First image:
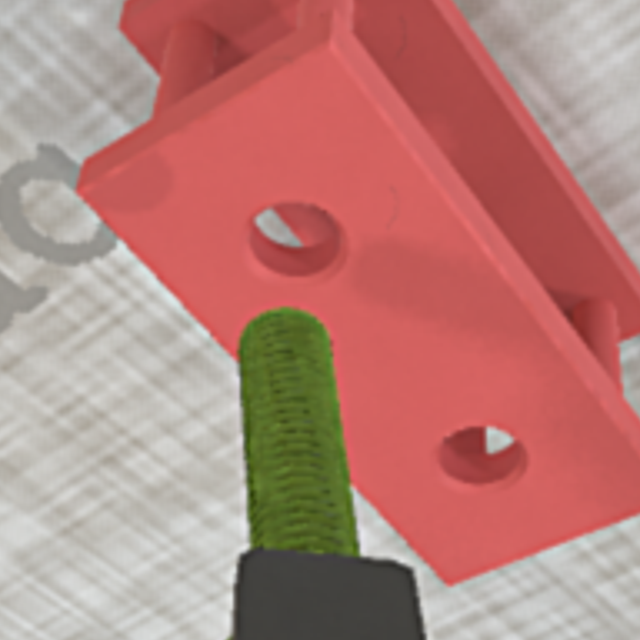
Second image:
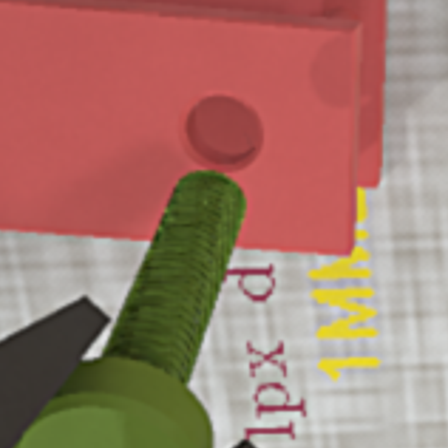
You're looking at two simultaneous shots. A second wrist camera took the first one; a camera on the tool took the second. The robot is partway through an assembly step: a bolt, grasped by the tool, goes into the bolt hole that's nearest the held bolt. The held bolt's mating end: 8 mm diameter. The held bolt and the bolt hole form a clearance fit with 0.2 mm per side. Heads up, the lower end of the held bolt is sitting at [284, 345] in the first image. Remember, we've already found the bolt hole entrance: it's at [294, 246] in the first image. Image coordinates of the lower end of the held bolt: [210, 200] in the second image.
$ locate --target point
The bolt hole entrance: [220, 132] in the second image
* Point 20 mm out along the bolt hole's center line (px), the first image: [277, 396]
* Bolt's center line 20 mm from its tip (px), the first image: [299, 497]
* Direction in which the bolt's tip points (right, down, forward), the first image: [-0.04, -0.66, 0.75]
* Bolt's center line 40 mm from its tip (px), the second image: [120, 433]
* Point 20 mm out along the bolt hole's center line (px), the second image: [178, 182]
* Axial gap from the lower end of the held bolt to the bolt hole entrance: 17.7 mm
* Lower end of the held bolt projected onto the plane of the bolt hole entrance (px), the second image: [244, 154]
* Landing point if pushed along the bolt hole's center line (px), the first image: [298, 213]
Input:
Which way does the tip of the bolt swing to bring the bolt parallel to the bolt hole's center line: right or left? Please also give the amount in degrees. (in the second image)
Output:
Right, 1 degree
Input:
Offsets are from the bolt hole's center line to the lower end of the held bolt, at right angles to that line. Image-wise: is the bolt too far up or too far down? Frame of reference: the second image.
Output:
Too far down
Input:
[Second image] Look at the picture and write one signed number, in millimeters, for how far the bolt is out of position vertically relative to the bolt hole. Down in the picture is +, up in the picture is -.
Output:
+2.7 mm
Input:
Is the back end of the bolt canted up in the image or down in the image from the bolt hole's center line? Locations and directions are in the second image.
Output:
Down
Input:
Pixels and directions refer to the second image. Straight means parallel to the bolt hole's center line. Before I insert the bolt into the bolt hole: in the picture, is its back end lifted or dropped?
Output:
Dropped
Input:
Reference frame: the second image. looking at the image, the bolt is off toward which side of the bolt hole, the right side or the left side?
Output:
the right side
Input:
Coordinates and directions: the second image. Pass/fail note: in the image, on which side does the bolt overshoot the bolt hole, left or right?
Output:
Right
